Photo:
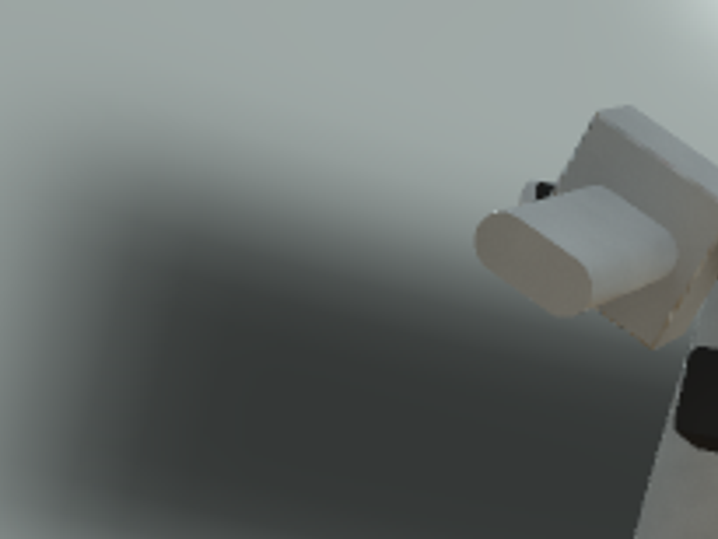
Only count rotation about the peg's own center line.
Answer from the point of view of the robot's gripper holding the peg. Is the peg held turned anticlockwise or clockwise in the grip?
Anticlockwise
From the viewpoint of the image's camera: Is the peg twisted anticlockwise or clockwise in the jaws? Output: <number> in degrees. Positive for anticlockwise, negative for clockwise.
-26
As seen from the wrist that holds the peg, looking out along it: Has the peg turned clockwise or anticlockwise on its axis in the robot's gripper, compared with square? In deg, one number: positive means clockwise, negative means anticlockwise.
-26
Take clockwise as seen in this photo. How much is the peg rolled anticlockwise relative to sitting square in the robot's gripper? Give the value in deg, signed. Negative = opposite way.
-26
